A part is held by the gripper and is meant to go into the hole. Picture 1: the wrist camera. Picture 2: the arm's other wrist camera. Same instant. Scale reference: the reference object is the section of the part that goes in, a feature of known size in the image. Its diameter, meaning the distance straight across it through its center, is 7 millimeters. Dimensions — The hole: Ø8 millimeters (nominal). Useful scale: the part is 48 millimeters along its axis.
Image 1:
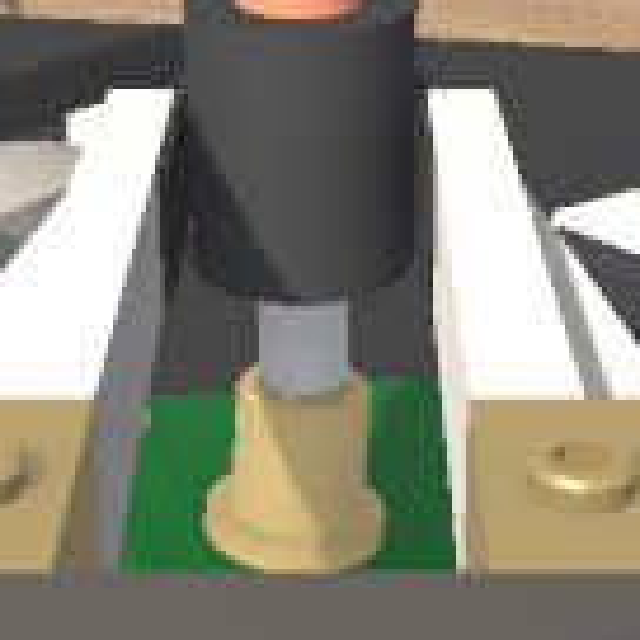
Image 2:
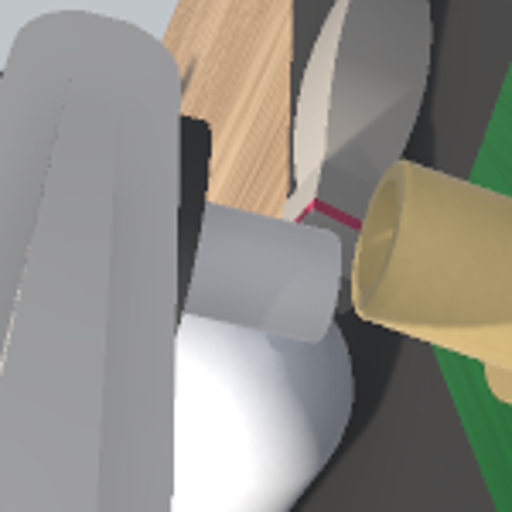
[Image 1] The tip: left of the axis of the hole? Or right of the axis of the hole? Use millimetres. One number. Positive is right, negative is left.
-0.2
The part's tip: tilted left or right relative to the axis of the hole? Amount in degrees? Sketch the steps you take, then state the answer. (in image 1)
Tip at (303, 374)
20 mm back along its center line: (301, 138)
If it were straight, that would be at (321, 132)
The difference has a component of 19.2 px left
At about 13.25 px/mm, that's 19.2 / 13.25 = 1.4 mm
Its tail end leans asin(1.4 / 20) = 4° that way, so its tip points right
So: Right, 4°
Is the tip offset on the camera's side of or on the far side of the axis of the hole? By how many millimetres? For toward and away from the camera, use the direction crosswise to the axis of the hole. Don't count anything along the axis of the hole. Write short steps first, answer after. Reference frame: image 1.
Image 1: tip at (303, 374), hole at (305, 382)
Image 2: tip at (326, 287), hole at (377, 235)
Let g be the gap along the axis, d the offset away from image 1's camera, and s the offset to the right in image 1
s ≈ -0.2 mm
In image 1 it looks 0.6 mm out along the axis: 0.91 g + 0.41 d = 0.6
In image 2 it looks 4.2 mm across the axis (down is positive): -0.62 d - 0.79 s = 4.2
Solving: g = 3.6 mm, d = -6.5 mm
So: Camera's side, 6.5 mm
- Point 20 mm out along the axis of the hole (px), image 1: (322, 152)
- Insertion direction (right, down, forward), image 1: [-0.07, 0.95, 0.29]
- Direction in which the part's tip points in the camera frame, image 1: [0.00, 0.93, 0.36]
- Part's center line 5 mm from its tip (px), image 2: (254, 270)
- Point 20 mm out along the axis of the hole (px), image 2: (112, 140)
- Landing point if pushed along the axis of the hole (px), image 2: (377, 305)
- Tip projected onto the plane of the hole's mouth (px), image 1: (300, 416)
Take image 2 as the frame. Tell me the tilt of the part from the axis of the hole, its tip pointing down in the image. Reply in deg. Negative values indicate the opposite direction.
-6
